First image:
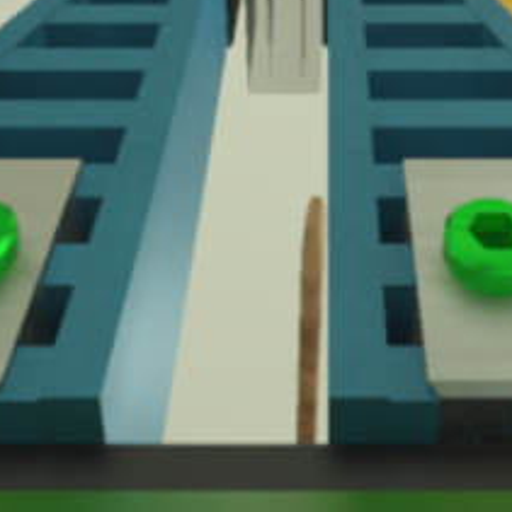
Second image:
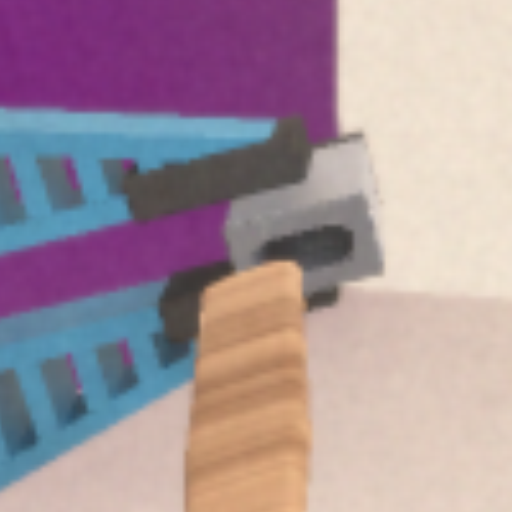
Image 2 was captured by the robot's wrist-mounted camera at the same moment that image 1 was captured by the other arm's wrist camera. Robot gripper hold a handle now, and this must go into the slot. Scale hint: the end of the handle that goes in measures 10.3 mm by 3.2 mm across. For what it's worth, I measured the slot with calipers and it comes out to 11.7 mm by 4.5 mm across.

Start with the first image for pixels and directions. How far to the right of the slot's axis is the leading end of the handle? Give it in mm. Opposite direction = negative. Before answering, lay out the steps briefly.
Leading end at (314, 211), slot at (287, 57)
Gap along the axis ≈ 23.9 mm
Pushed straight in, it lands at (313, 75)
Its miss has a component of 26.1 px to the right
Scale that way ≈ 7.38 px/mm
Offset = 26.1 / 7.38 = 3.5 mm
Answer: +3.5
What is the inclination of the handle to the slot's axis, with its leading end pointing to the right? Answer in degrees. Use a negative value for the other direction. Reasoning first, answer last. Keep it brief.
Leading end at (314, 211)
30 mm back along its center line: (309, 352)
If it were straight, that would be at (315, 358)
The difference has a component of 5.8 px to the left
At about 6.37 px/mm, that's 5.8 / 6.37 = 0.9 mm
Its back end leans asin(0.9 / 30) = 2° that way, so its leading end points to the right
Answer: +2
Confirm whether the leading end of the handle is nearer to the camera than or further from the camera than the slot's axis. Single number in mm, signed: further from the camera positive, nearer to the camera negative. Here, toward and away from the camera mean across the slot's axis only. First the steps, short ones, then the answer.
The first image: leading end at (314, 211), slot at (287, 57)
The second image: leading end at (252, 278), slot at (304, 251)
Let g be the gap along the axis, d the offset away from the first image's camera, and s the offset to the right in the first image
s ≈ 3.5 mm
In the first image it looks 21.8 mm out along the axis: 0.81 g - 0.58 d + 0.01 s = 21.8
In the second image it looks -5.0 mm across the axis (right is positive): 0.95 d - 0.31 s = -5.0
Solving: g = 23.9 mm, d = -4.1 mm
Answer: -4.1
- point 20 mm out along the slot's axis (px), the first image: (289, 171)
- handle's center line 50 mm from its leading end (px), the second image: (248, 440)
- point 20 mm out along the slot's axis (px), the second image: (299, 294)
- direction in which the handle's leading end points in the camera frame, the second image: [-0.02, -0.41, 0.91]
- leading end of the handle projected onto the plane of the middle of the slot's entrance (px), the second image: (262, 229)
